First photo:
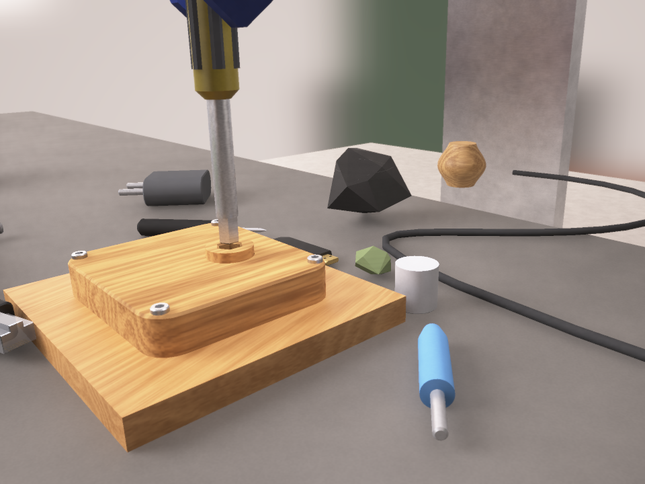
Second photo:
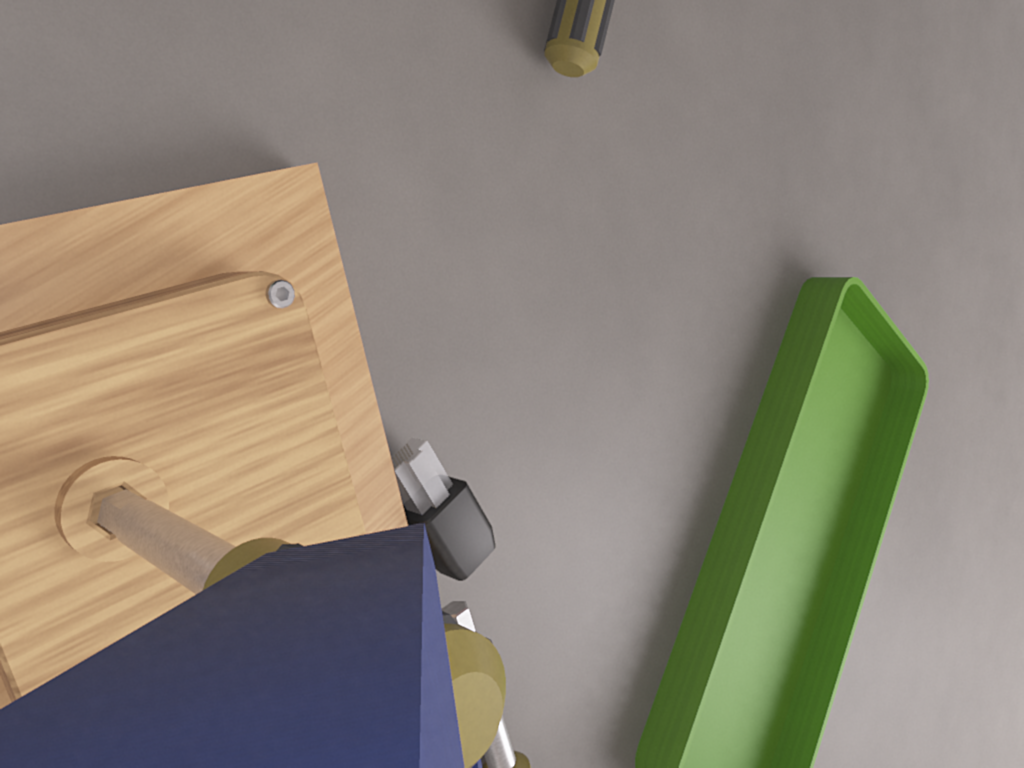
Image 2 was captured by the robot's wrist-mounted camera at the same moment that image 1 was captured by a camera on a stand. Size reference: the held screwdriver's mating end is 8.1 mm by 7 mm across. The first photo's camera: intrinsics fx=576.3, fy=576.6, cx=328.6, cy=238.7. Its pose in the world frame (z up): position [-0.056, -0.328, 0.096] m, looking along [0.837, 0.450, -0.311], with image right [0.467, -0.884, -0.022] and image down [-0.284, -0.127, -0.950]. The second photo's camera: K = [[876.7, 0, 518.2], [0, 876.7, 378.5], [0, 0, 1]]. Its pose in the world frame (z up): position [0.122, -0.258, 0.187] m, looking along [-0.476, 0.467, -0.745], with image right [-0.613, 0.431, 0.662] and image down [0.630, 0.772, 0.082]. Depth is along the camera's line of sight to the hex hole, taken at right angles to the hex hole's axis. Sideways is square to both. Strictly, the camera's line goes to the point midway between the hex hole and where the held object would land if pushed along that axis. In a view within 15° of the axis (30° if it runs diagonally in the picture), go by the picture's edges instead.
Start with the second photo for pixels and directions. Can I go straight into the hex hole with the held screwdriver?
Yes. It's lined up and straight, so slide it straight in.
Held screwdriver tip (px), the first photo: [229, 241]
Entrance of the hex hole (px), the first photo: [229, 245]
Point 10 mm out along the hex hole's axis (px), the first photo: [227, 219]
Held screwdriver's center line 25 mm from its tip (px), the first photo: [224, 175]
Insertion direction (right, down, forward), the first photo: [0.02, 0.95, 0.31]
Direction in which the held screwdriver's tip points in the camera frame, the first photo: [0.02, 0.95, 0.31]
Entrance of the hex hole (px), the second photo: [117, 510]
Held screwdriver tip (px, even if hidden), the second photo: [119, 511]
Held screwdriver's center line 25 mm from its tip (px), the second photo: [172, 543]
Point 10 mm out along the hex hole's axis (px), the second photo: [136, 522]
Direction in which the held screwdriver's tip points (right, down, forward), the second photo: [-0.66, -0.08, 0.75]
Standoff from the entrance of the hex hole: 1.5 mm
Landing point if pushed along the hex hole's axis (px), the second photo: [117, 509]
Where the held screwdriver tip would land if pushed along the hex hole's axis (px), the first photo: [229, 245]
